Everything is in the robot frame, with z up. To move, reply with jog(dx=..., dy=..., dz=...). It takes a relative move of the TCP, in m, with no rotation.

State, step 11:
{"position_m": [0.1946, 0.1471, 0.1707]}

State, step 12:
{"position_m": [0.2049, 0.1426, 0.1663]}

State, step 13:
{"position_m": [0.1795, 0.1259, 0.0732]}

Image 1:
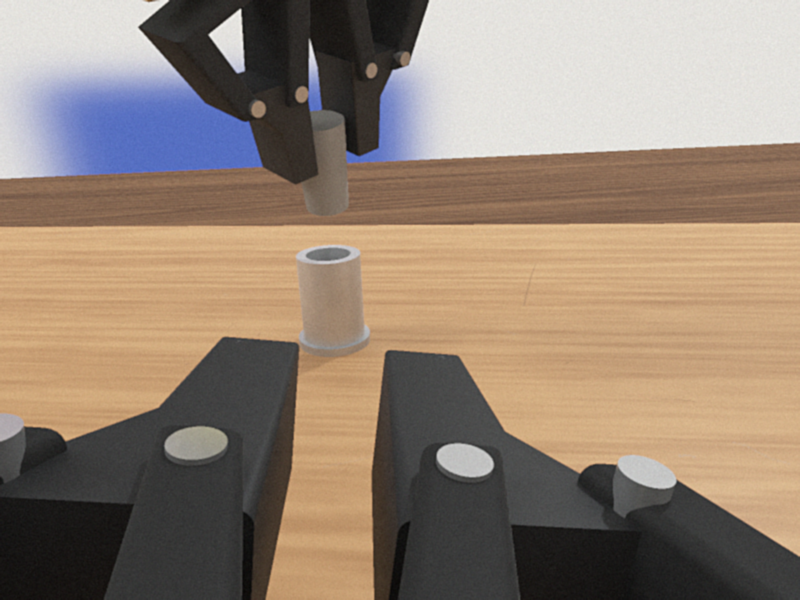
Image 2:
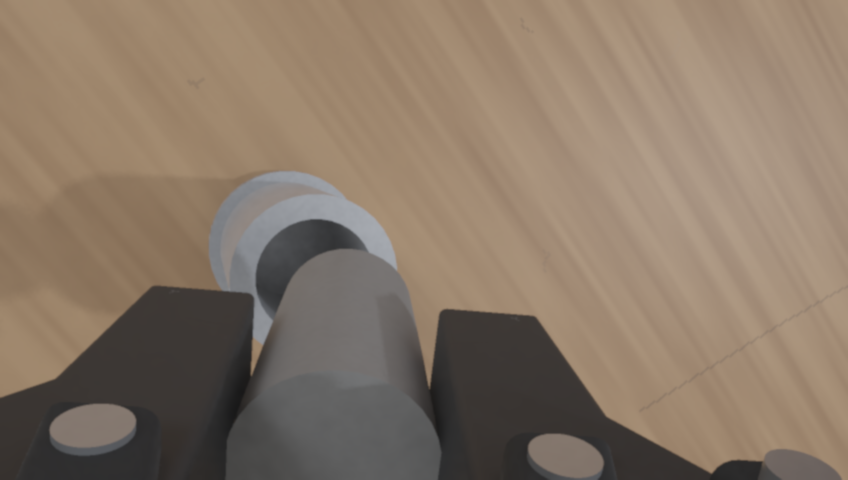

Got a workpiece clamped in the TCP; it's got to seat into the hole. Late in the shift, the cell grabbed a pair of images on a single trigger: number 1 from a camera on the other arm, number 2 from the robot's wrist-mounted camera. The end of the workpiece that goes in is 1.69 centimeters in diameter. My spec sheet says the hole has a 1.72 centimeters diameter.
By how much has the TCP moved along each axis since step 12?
[-0.0254, -0.0167, -0.0931]
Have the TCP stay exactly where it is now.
jog(dx=0.0000, dy=0.0000, dz=0.0000)
